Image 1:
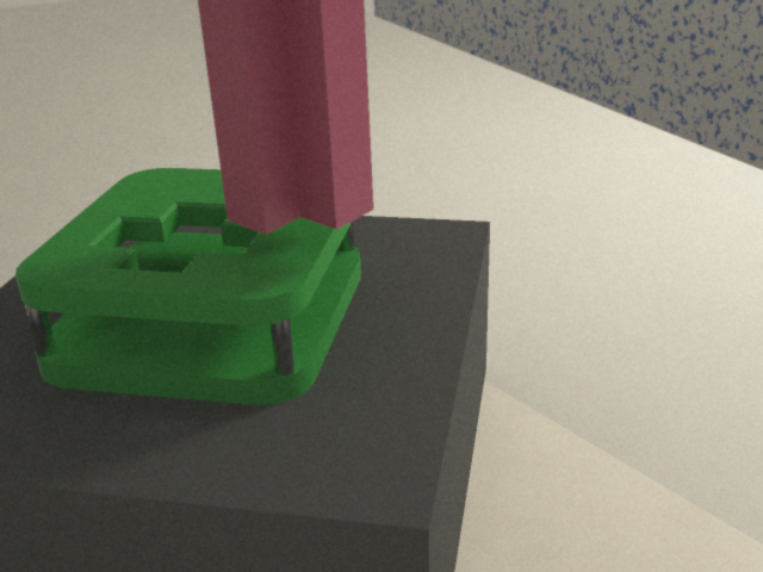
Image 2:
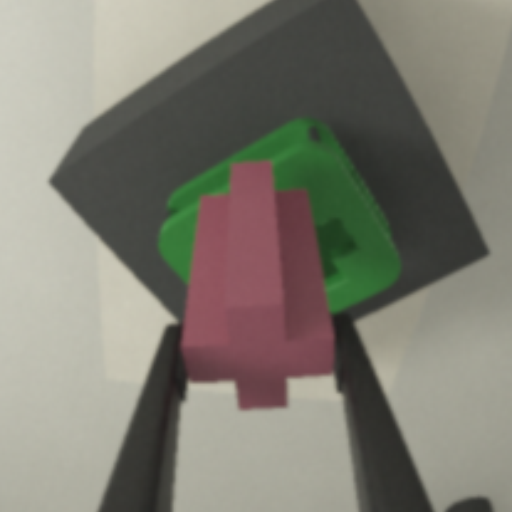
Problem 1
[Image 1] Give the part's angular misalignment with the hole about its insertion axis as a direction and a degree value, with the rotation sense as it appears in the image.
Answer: clockwise 29 deg

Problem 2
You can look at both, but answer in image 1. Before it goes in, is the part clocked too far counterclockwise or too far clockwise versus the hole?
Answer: clockwise

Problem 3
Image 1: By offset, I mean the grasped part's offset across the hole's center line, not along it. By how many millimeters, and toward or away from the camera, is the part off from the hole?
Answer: 12.6 mm toward the camera.

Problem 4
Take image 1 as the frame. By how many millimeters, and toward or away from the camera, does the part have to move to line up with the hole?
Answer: 12.6 mm away from the camera.

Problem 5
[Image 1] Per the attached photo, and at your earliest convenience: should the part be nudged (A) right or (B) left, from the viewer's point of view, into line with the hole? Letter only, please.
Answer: B

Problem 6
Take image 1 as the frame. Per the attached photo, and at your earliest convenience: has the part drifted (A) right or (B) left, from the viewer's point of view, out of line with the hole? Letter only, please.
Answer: A
